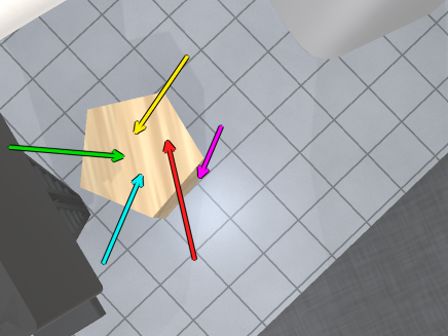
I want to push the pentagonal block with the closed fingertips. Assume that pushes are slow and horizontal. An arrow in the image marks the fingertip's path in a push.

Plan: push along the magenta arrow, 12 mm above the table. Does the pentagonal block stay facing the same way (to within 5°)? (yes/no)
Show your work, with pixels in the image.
The push goes from [221, 126] to [200, 176].
In the image, it goes mostly down.
The center of mass is at [146, 160].
The push's line passes right of the center of mass.
Pushing down, right of the center of mass, turns it clockwise.
Answer: no
